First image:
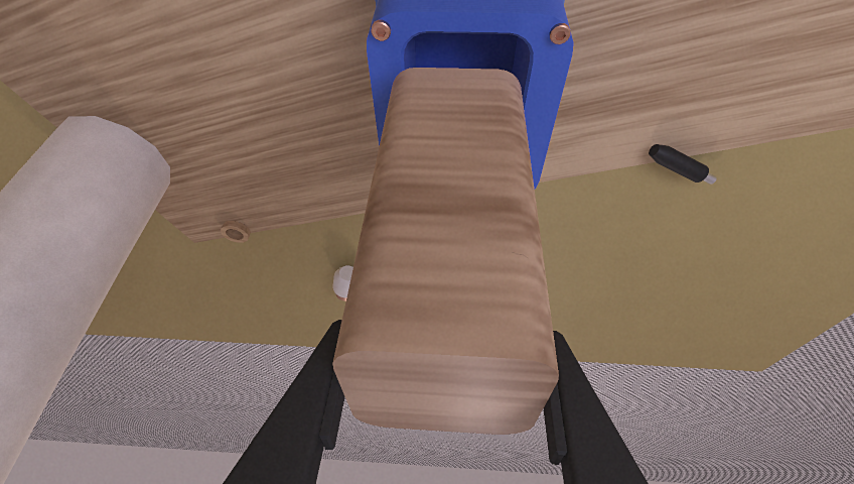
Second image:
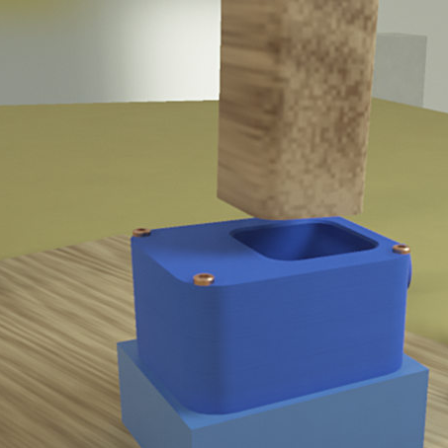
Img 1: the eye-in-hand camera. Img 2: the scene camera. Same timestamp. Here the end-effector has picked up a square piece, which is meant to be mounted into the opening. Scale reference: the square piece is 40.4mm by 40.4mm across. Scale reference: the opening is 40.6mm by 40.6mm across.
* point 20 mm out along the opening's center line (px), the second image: [304, 181]
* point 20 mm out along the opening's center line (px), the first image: [463, 130]
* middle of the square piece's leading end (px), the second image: [288, 203]
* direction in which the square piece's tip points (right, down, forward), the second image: [-0.08, 0.94, 0.32]
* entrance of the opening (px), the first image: [464, 92]
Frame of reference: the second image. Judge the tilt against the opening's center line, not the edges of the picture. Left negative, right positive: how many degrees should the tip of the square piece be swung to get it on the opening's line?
2.3°
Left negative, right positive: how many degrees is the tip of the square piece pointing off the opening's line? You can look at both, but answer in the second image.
-2.3°
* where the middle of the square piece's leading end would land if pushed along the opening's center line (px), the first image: [455, 103]
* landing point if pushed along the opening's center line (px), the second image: [288, 237]
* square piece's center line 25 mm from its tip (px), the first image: [452, 175]
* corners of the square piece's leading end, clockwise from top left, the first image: [390, 66], [524, 69], [507, 173], [398, 169]
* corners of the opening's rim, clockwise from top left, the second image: [224, 230], [324, 218], [385, 246], [277, 262]
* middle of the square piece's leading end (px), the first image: [454, 125]
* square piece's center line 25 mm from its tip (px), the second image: [292, 129]
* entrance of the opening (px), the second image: [303, 238]
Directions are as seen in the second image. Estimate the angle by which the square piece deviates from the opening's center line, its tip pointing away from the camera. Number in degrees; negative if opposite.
-1.3
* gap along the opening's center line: 12 mm
